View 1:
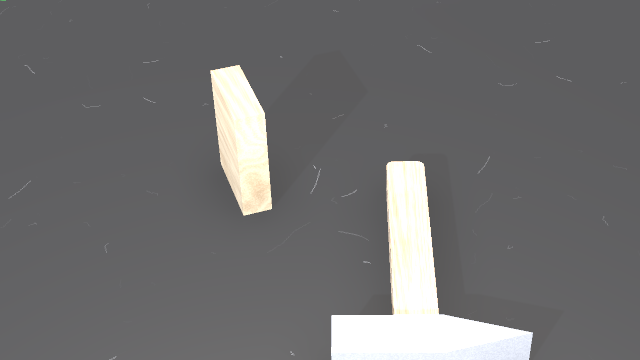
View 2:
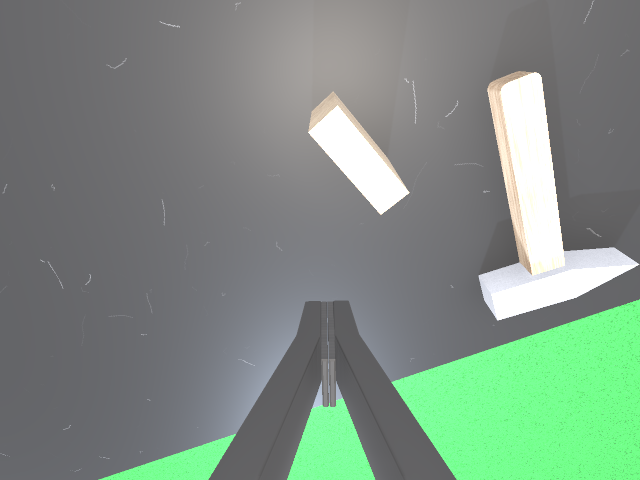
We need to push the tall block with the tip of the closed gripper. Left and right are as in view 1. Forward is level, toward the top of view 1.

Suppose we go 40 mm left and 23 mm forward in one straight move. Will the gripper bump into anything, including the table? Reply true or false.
false
